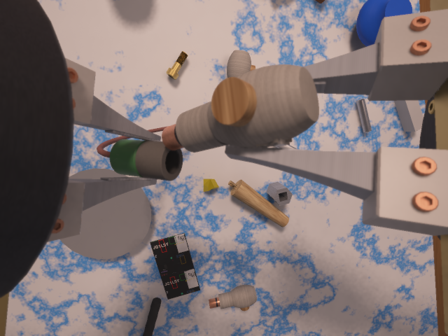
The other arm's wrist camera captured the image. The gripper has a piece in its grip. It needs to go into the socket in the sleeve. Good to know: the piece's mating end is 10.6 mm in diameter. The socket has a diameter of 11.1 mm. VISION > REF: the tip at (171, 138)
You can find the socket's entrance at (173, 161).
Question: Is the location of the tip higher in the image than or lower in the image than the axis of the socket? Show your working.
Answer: Tip at (171, 138), socket at (173, 161)
Gap along the axis ≈ 1.9 mm
Pushed straight in, it lands at (167, 138)
Its miss has a component of 22.8 px toward the top of the picture
Scale that way ≈ 2.2 px/mm
Offset = 22.8 / 2.2 = 10.4 mm
=> Higher
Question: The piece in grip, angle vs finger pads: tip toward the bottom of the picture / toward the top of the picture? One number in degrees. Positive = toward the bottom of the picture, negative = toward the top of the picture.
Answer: +7
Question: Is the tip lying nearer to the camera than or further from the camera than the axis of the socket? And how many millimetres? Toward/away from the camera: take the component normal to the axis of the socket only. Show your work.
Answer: Tip at (171, 138), socket at (173, 161)
Gap along the axis ≈ 1.9 mm
Pushed straight in, it lands at (167, 138)
Its miss has a component of 7.0 px nearer to the camera
Scale that way ≈ 1.28 px/mm
Offset = 7.0 / 1.28 = 5.5 mm
=> Nearer, 5.5 mm
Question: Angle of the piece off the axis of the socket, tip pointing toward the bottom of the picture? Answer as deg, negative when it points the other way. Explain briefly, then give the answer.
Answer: Tip at (171, 138)
50 mm back along its center line: (276, 105)
If it were straight, that would be at (288, 144)
The difference has a component of 33.2 px toward the top of the picture
At about 3.03 px/mm, that's 33.2 / 3.03 = 11.0 mm
Its tail end leans asin(11.0 / 50) = 13° that way, so its tip points toward the bottom of the picture
=> +13
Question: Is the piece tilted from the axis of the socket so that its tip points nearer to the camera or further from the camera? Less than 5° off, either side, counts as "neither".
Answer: Further
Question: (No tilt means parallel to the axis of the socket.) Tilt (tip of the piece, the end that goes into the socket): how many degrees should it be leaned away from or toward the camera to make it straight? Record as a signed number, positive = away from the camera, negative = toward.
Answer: -17°
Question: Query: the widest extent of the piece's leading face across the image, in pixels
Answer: 23 px
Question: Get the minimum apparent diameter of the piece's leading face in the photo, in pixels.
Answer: 17 px
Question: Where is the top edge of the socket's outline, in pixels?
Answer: (173, 149)
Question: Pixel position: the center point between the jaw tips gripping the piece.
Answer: (234, 118)
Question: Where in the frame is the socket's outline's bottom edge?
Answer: (172, 173)
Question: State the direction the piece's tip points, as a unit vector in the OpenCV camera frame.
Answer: [-0.78, 0.12, 0.61]
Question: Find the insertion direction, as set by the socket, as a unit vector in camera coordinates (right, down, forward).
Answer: [-0.93, -0.09, 0.36]
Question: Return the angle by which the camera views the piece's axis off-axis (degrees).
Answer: 42°
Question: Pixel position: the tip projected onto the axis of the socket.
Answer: (176, 162)
